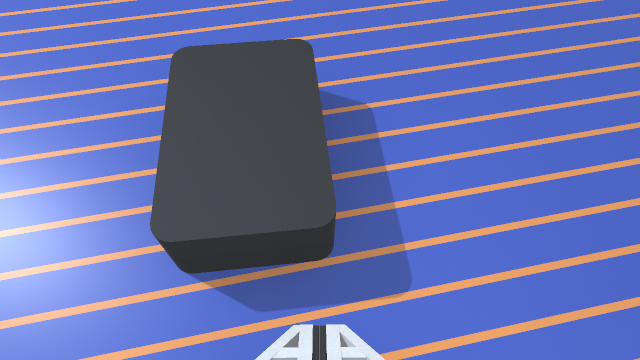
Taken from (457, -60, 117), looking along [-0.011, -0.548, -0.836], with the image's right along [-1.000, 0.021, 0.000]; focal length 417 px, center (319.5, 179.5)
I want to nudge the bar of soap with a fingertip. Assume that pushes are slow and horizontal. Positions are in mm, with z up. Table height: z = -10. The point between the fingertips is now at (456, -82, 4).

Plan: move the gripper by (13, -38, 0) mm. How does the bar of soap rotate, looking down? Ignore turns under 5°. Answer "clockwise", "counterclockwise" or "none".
none
